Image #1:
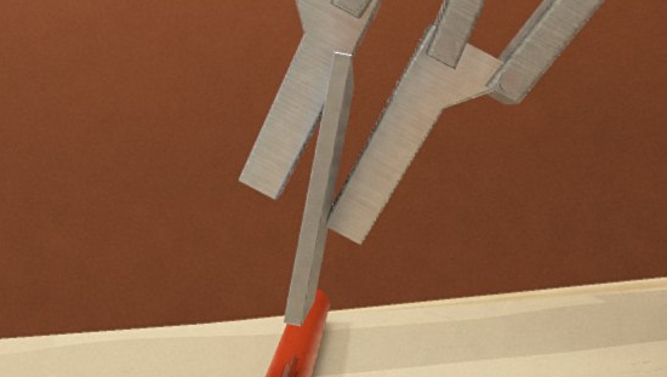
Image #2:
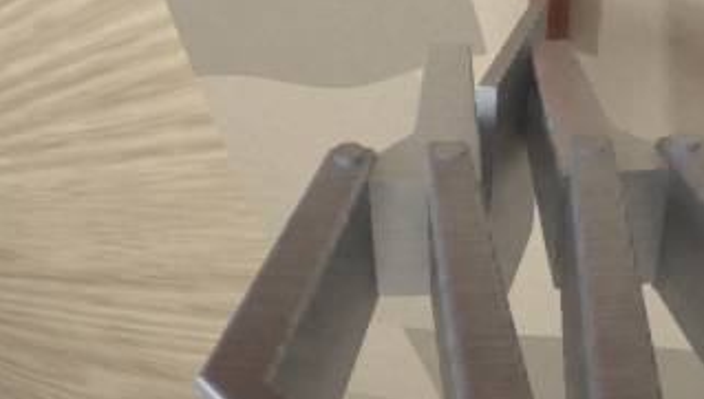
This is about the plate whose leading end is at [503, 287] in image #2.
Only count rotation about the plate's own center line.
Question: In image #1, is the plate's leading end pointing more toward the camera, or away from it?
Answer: toward

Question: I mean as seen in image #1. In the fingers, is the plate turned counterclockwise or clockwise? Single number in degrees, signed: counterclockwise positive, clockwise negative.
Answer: 17
